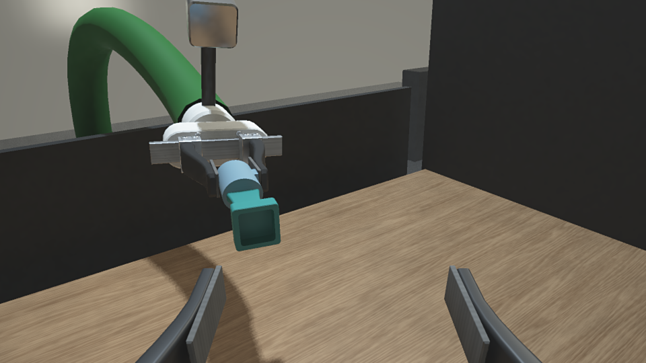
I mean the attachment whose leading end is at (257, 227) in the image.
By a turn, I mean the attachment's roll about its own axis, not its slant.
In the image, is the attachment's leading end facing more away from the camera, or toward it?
Toward
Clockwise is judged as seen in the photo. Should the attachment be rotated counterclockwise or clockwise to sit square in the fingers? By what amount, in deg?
3 deg clockwise
